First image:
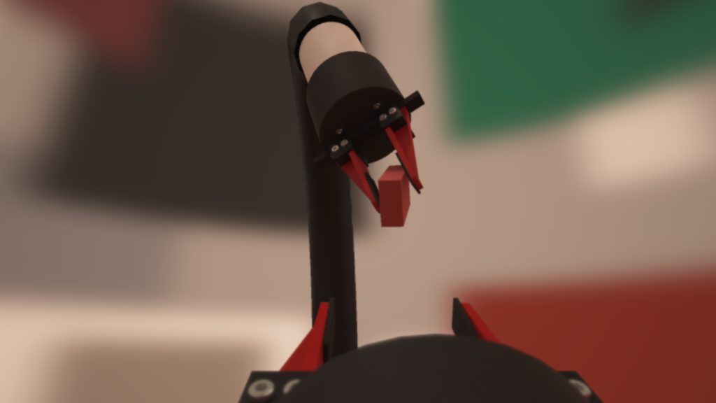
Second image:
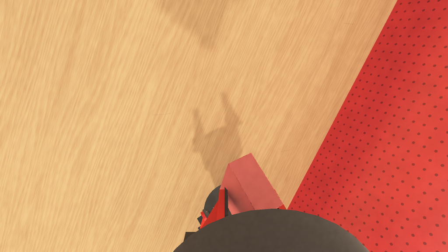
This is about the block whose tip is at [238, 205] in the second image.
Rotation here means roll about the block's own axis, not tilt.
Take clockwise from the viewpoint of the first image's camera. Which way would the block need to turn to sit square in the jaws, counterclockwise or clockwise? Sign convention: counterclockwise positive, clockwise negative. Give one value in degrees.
29
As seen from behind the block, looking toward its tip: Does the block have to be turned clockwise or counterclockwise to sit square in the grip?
clockwise
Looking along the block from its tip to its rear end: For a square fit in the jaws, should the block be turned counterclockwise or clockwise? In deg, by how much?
counterclockwise, 29°
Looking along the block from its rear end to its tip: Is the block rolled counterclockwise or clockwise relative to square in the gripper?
counterclockwise
